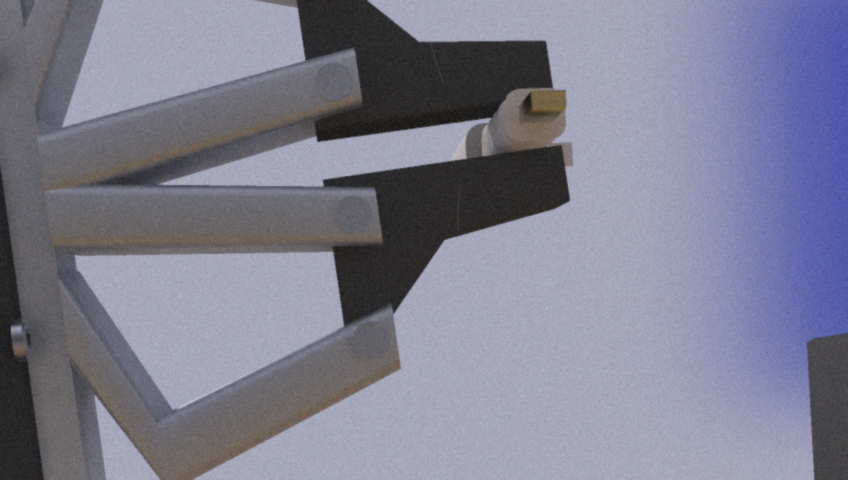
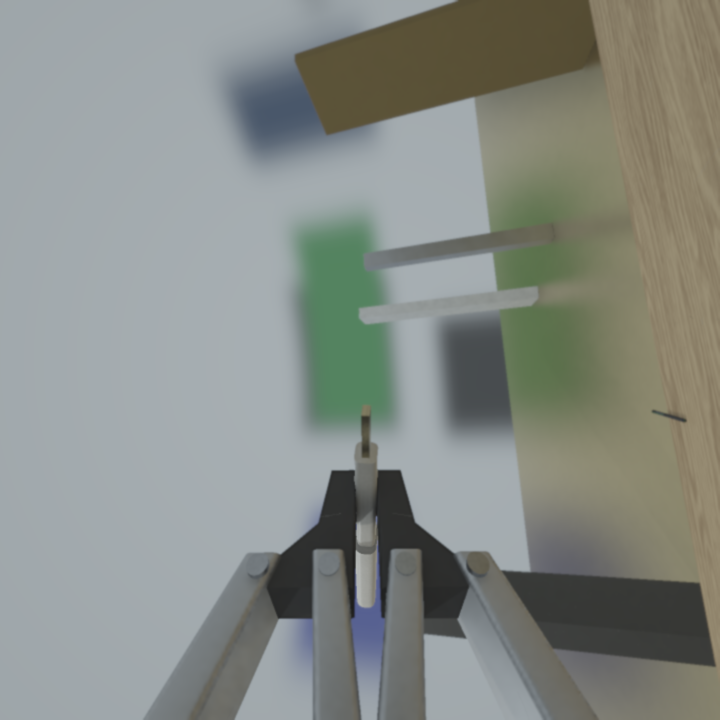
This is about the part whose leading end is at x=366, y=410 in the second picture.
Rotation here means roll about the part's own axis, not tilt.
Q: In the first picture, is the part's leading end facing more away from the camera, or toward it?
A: Toward
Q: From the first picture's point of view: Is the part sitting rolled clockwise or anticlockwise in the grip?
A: Clockwise
